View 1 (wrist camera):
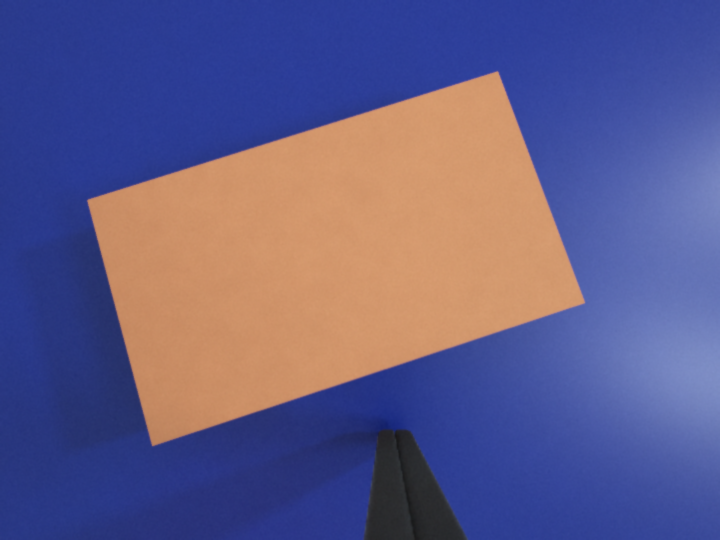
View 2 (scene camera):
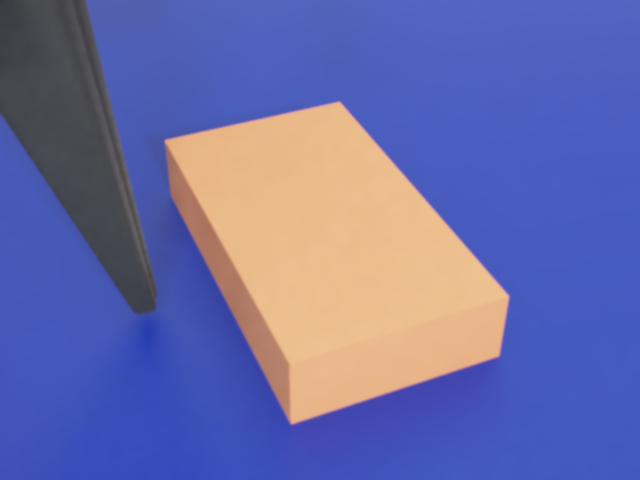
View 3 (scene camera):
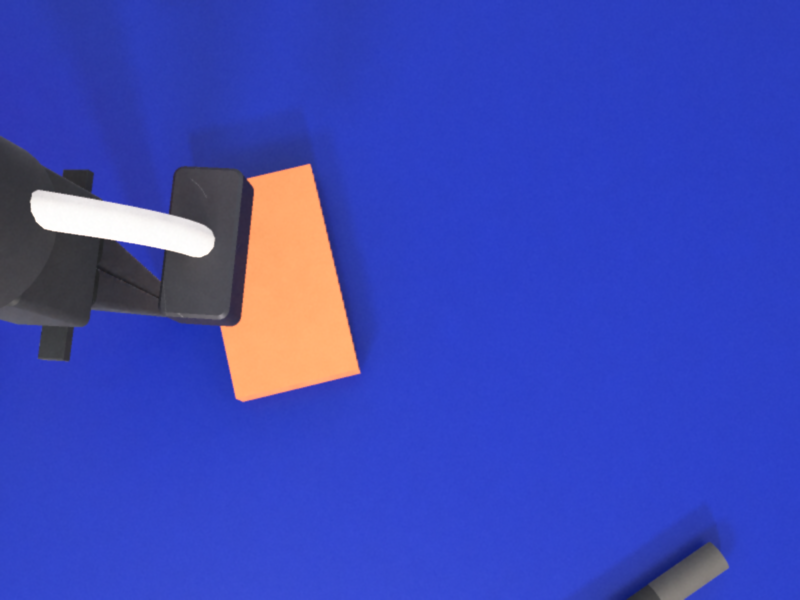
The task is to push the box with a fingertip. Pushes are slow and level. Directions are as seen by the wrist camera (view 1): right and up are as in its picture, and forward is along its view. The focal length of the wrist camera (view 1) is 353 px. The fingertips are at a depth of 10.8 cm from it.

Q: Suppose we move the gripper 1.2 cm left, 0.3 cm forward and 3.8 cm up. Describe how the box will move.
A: It slides along with almost no turn.

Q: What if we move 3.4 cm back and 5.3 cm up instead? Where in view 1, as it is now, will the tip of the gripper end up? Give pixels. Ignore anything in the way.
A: [410, 259]

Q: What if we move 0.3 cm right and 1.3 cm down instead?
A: [404, 480]

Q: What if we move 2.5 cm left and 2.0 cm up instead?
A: [310, 371]
